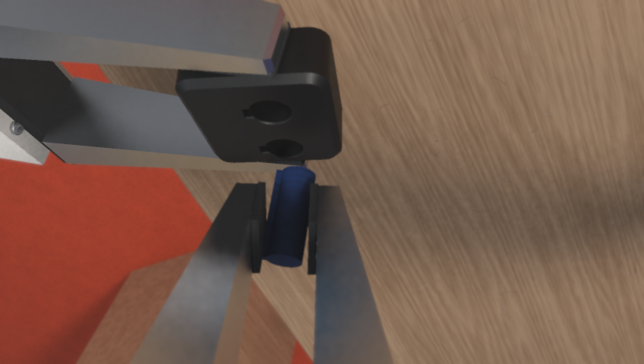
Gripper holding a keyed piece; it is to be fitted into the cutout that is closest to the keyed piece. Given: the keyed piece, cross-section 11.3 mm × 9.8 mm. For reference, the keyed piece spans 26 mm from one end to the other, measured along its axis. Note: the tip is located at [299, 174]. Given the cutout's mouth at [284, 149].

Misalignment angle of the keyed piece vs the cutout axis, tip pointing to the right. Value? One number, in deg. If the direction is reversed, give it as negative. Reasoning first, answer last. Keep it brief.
Tip at [299, 174]
20 mm back along its center line: [287, 239]
If it were straight, that would be at [296, 240]
The difference has a component of 8.3 px to the left
At about 3.7 px/mm, that's 8.3 / 3.7 = 2.2 mm
Its rear end leans asin(2.2 / 20) = 6° that way, so its tip points to the right
Final answer: 6

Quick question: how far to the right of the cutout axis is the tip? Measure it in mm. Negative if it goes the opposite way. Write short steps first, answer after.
Tip at [299, 174], cutout at [284, 149]
Gap along the axis ≈ 9.8 mm
Pushed straight in, it lands at [300, 144]
Its miss has a component of 15.9 px to the right
Scale that way ≈ 3.38 px/mm
Offset = 15.9 / 3.38 = 4.7 mm
Final answer: 4.7

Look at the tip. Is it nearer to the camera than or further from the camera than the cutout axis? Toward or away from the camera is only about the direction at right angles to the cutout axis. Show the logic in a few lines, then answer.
Tip at [299, 174], cutout at [284, 149]
Gap along the axis ≈ 9.8 mm
Pushed straight in, it lands at [300, 144]
Its miss has a component of 5.6 px nearer to the camera
Scale that way ≈ 1.62 px/mm
Offset = 5.6 / 1.62 = 3.5 mm
Final answer: nearer

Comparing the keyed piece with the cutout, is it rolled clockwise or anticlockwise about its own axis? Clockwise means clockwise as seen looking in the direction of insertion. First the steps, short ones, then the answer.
Across its tip, its midline runs from [279, 171] to [318, 176]
Matched to the cutout, that would run from [279, 173] to [318, 175]
So it's rolled about 8° clockwise
Final answer: clockwise
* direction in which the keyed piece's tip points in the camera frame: [0.13, -0.88, 0.45]
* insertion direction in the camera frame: [0.02, -0.90, 0.43]
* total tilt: 7°
